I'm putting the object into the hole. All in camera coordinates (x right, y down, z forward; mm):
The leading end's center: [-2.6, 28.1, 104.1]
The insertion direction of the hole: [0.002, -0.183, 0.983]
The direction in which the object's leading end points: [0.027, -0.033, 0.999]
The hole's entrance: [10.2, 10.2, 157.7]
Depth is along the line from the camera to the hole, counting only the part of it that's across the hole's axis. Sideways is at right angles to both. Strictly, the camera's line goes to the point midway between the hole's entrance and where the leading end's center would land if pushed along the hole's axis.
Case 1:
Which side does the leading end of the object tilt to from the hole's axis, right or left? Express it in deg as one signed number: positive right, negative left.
1

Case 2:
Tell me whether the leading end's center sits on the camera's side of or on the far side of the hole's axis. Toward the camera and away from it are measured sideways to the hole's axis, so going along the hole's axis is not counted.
far side

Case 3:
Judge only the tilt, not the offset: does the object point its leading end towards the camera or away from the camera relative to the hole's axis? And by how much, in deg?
away, 9 degrees

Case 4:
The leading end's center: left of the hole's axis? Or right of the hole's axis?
left
